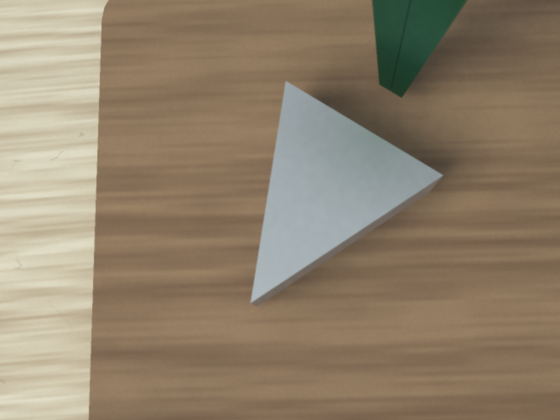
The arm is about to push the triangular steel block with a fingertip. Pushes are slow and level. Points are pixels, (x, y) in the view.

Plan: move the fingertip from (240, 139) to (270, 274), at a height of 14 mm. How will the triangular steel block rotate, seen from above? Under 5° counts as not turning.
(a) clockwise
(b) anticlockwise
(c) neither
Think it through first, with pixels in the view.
In the view, it goes mostly down.
The center of mass is at (325, 192).
The push's line passes left of the center of mass.
Pushing down, left of the center of mass, turns it counterclockwise.
Answer: b
